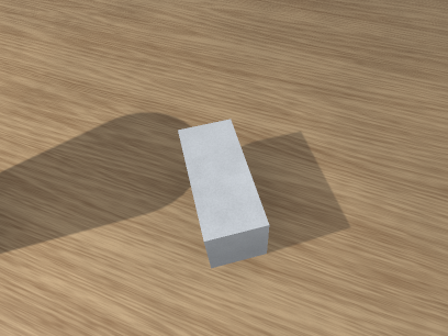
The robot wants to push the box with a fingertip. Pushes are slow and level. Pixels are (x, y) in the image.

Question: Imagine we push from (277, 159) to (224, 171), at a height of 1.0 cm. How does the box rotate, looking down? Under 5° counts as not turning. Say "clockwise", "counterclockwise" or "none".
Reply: counterclockwise

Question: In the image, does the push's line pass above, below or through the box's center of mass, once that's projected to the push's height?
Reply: Above it

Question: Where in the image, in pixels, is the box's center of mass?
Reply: (221, 190)

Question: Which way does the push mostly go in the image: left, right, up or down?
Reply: left
